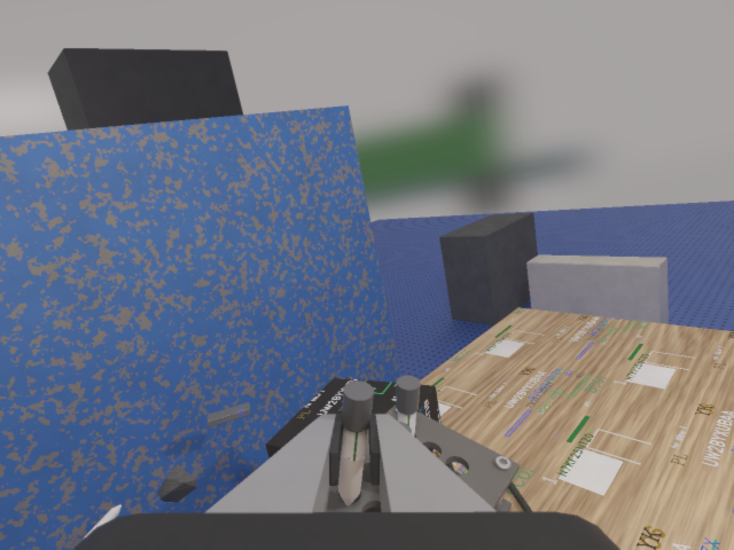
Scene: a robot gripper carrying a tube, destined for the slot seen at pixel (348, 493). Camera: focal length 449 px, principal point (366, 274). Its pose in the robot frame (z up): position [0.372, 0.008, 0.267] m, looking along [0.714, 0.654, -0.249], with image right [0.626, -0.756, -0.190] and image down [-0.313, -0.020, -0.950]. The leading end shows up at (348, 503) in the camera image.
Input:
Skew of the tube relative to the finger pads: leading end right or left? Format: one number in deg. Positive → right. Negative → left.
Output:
-4
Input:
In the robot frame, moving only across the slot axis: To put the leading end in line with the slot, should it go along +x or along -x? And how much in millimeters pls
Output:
+x, 4.5 mm
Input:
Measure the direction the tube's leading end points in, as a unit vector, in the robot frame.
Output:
[-0.04, 0.32, -0.95]
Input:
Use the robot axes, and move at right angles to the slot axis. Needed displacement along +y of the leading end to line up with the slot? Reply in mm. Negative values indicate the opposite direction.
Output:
3.5
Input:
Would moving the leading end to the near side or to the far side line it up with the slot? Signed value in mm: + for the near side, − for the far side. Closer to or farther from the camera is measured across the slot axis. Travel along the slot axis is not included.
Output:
-5.7
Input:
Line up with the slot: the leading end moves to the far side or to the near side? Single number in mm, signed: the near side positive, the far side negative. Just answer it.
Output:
-5.7
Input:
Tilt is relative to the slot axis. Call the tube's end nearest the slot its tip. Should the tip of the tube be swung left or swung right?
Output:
It should be swung right.
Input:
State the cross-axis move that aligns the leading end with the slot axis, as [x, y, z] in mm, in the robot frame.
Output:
[4.5, 3.5, 0.9]
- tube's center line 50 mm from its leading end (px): (357, 402)
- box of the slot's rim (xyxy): [335, 482, 361, 504]
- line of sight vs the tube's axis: 38°
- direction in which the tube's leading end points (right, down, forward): [-0.08, 0.90, 0.42]
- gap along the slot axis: 1.5 mm
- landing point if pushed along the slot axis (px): (348, 505)
